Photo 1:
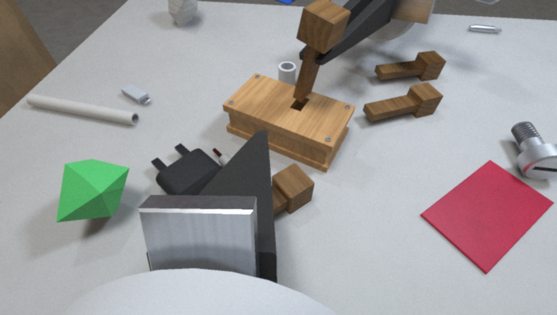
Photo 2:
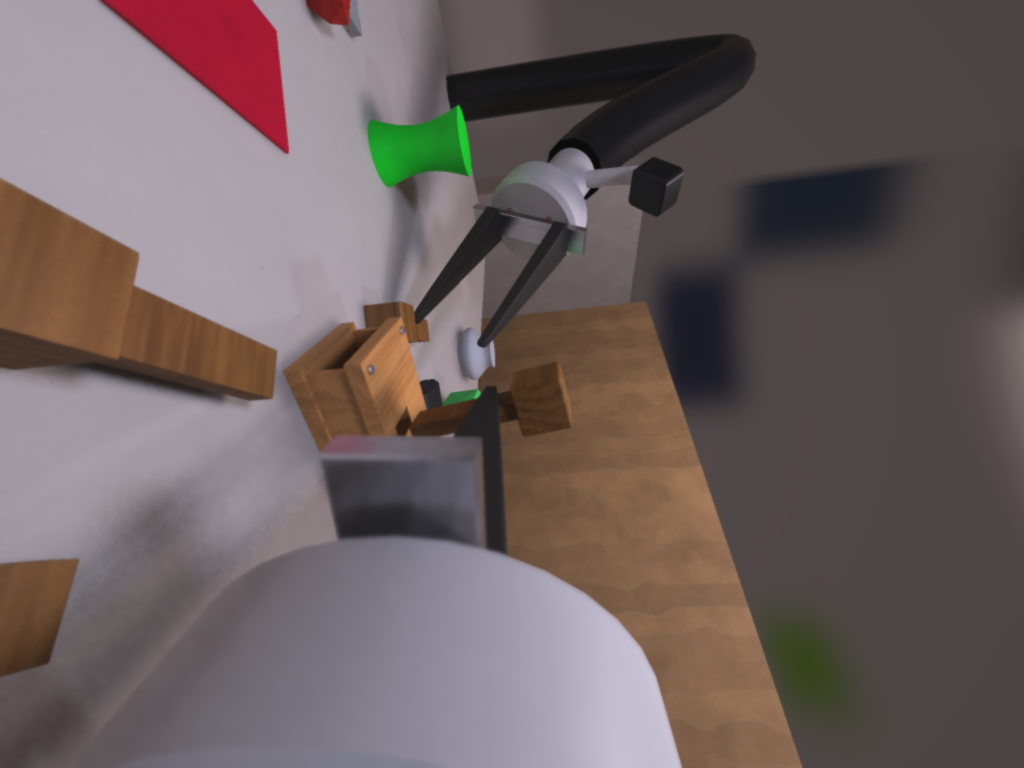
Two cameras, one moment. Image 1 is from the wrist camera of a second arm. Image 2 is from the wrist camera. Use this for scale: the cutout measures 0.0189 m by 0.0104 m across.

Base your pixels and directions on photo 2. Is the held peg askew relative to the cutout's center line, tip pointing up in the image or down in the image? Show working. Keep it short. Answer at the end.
Tip at (416, 426)
50 mm back along its center line: (516, 403)
If it were straight, that would be at (519, 418)
The difference has a component of 14.4 px up in the image
At about 2.16 px/mm, that's 14.4 / 2.16 = 6.7 mm
Its rear end leans asin(6.7 / 50) = 8° that way, so its tip points down in the image
Answer: down
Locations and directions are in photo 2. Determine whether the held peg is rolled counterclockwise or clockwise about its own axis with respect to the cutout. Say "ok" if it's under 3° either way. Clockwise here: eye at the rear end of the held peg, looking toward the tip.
clockwise
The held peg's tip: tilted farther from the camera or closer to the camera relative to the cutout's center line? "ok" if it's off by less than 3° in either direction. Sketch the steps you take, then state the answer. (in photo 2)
If it were straight, the held peg would be seen about 70° from end-on
It's seen about 65° from end-on
Its rear end leans 70 - 65 = 5° closer to the camera, so its tip points farther from the camera
Answer: farther
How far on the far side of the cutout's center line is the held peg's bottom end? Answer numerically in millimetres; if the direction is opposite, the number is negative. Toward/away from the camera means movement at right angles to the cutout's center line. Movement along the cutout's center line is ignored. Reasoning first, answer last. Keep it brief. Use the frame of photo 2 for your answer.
Photo 2: tip at (416, 426), cutout at (404, 424)
Photo 1: tip at (301, 95), cutout at (299, 103)
Let g be the gap along the axis, d the offset away from photo 2's camera, and s the offset downward in photo 2
s ≈ 1.2 mm
In photo 2 it looks 5.9 mm out along the axis: 0.93 g + 0.37 d = 5.9
In photo 1 it looks 1.1 mm across the axis (right is positive): -0.83 d - 0.56 s = 1.1
Solving: g = 7.2 mm, d = -2.1 mm
Answer: -2.1
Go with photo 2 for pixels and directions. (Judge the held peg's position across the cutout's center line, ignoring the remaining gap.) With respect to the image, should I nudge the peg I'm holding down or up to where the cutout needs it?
up
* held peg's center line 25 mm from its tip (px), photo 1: (309, 70)
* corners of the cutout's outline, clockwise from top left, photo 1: (299, 95), (309, 99), (300, 111), (289, 107)
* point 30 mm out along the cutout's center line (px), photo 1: (302, 72)
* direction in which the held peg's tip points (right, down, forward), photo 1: [-0.16, 0.58, 0.80]
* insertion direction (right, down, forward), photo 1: [-0.02, 0.64, 0.77]
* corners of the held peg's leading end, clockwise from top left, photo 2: (419, 411), (424, 425), (414, 442), (408, 427)
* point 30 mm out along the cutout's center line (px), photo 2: (464, 420)
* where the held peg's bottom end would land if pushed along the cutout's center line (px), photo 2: (402, 427)
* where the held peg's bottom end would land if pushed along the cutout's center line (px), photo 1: (301, 101)
